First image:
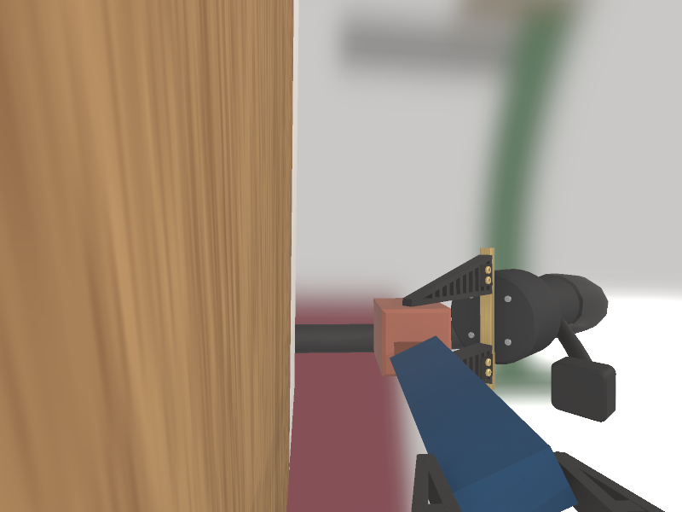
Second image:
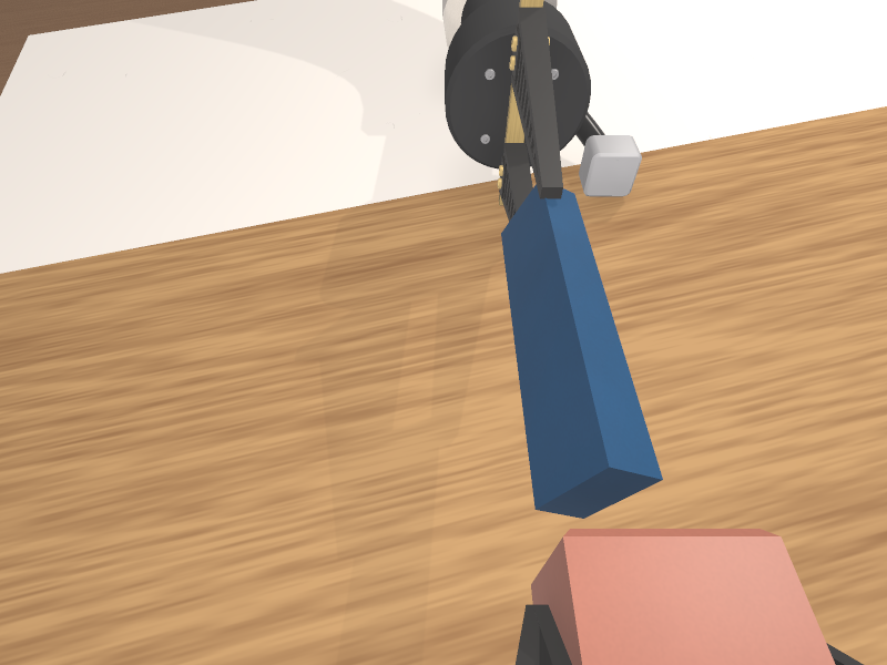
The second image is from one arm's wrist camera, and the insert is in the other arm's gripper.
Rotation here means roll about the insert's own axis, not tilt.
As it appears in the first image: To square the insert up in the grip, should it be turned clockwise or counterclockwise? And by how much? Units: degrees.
clockwise, 26°
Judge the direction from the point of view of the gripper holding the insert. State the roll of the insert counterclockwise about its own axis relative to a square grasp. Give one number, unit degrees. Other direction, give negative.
26
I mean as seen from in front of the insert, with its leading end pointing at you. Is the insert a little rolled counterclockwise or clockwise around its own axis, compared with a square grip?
clockwise
